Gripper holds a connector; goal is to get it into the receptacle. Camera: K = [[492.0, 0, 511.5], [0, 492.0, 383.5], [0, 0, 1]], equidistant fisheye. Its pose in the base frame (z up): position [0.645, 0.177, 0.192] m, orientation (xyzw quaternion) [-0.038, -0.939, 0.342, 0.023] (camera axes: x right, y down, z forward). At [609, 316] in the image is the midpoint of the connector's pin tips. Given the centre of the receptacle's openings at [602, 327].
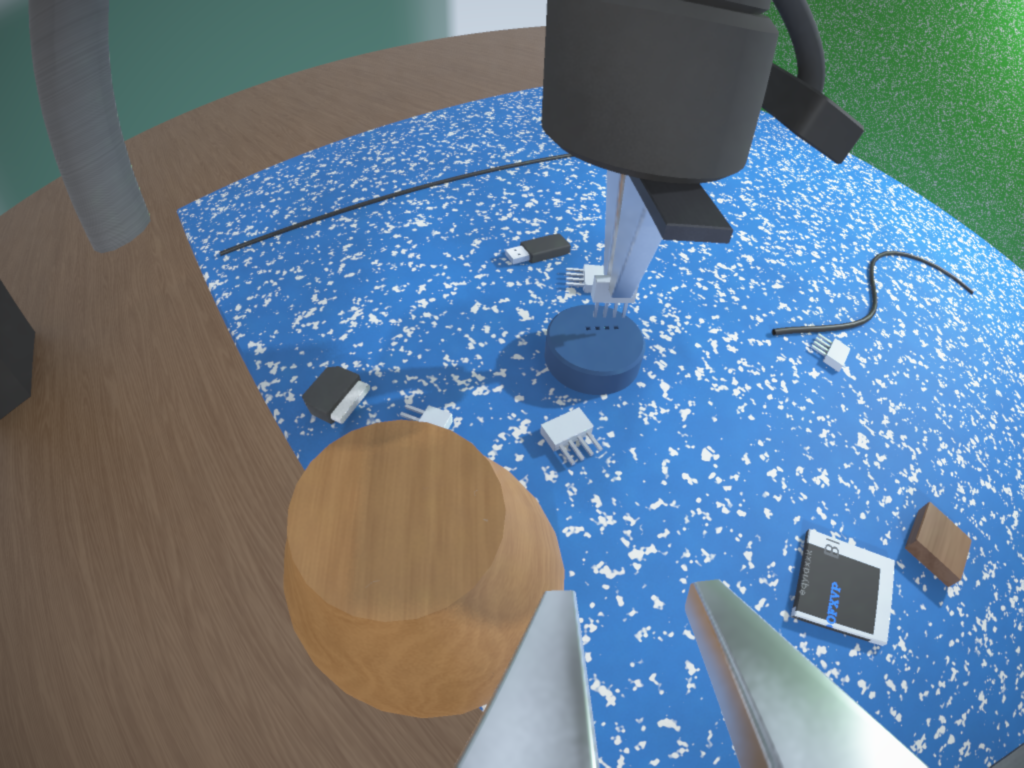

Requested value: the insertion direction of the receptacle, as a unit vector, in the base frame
[0.00, 0.00, -1.00]
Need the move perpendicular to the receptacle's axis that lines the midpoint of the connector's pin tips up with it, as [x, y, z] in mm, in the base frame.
[2.0, -1.3, 0.0]
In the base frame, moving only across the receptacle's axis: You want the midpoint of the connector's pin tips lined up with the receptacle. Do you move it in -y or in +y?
-y
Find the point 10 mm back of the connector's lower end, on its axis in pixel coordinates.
[612, 301]
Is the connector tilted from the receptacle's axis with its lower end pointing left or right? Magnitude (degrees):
0 degrees
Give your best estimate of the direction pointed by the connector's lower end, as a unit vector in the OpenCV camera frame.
[-0.03, 0.67, 0.74]
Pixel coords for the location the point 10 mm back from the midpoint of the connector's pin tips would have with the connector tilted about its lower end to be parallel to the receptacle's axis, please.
[612, 301]
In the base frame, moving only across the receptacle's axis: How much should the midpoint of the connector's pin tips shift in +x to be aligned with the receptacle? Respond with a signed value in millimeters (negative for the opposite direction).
2.0
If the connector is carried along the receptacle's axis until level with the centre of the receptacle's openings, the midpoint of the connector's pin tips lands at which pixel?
[606, 329]
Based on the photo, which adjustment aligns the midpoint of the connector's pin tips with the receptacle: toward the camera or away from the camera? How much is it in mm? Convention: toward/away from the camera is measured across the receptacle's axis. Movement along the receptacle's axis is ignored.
0.5 mm away
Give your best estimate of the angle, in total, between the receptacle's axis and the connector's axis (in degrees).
2
